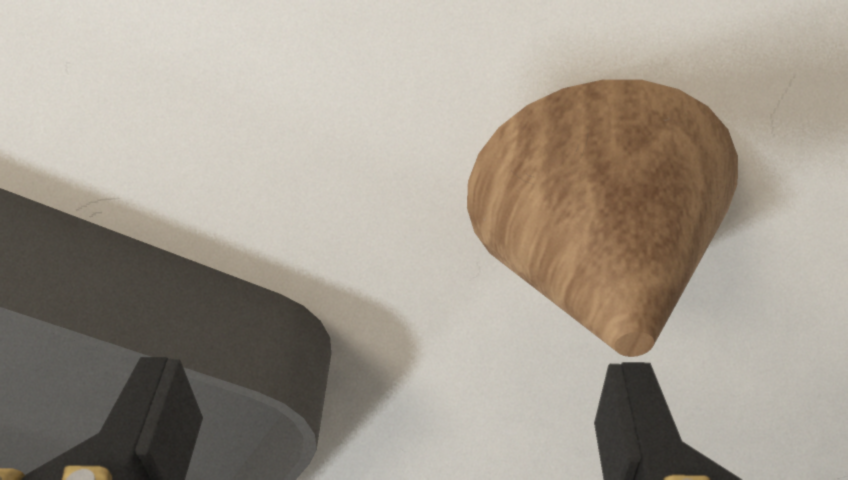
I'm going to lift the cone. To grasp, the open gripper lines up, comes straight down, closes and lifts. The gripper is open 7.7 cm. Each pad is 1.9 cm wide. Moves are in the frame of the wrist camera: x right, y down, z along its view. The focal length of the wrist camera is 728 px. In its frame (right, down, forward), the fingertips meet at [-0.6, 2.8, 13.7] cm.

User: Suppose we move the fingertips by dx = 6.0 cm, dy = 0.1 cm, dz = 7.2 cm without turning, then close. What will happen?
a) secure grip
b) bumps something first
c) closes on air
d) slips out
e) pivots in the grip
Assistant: d
